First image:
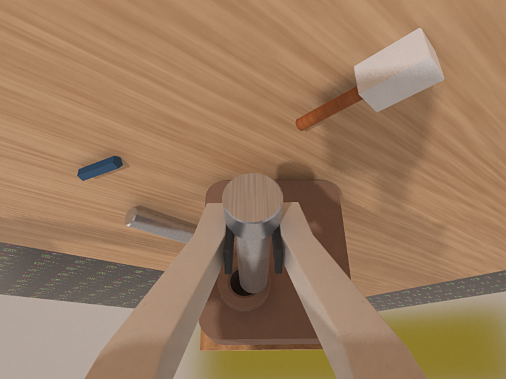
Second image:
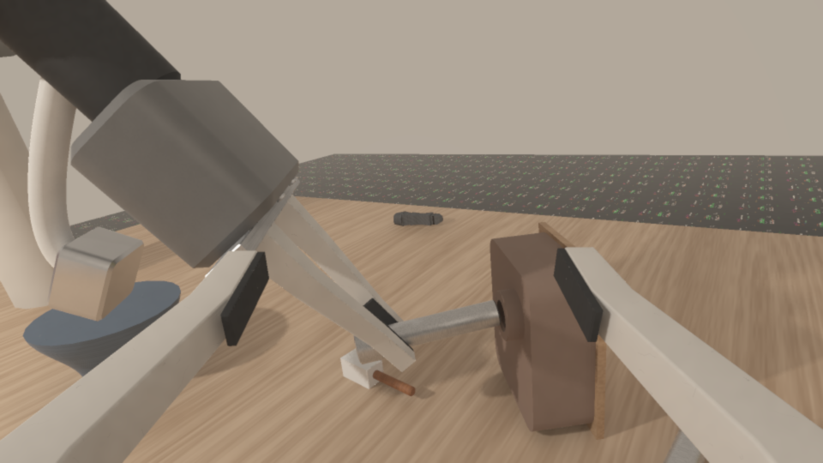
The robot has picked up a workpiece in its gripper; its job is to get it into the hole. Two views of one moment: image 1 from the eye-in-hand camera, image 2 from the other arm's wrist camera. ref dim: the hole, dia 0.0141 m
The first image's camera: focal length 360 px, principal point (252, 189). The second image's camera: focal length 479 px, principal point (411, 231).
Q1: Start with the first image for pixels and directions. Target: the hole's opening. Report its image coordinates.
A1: (244, 281)
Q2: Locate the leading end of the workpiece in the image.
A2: (253, 280)
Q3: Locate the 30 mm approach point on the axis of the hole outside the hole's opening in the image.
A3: (242, 263)
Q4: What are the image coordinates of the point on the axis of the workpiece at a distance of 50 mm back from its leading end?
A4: (253, 233)
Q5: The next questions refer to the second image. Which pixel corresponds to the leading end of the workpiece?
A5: (497, 312)
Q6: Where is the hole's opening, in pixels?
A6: (501, 315)
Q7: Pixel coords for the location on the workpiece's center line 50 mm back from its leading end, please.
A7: (405, 334)
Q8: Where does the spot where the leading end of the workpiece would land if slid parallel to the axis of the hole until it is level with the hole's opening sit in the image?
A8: (498, 312)
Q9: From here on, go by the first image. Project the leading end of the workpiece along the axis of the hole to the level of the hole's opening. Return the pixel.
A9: (253, 280)
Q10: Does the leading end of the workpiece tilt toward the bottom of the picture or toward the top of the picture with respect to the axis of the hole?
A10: down
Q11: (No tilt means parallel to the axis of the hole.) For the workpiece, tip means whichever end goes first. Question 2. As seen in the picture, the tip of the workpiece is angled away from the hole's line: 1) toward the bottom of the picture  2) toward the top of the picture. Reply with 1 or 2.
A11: 1
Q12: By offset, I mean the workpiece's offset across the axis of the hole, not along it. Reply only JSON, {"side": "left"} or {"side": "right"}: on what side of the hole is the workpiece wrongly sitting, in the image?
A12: {"side": "right"}
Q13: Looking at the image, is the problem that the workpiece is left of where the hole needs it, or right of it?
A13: It's right of it.
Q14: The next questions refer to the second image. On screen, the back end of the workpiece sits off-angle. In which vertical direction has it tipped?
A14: Down
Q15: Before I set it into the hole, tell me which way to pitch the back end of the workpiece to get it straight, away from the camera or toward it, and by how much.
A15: Toward the camera by 2.7°
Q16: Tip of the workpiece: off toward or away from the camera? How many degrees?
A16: Toward, 2.7°
